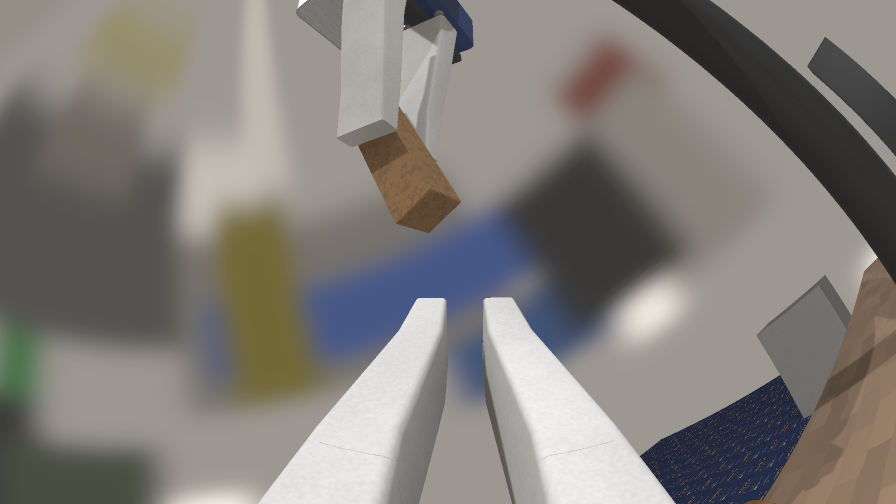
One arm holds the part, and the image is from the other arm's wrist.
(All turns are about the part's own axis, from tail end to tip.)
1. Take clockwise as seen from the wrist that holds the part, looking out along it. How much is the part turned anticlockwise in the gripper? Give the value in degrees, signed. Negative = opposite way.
-8
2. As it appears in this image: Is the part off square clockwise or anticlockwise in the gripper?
anticlockwise
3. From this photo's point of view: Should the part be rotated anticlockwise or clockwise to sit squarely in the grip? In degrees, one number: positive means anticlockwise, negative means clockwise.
-8
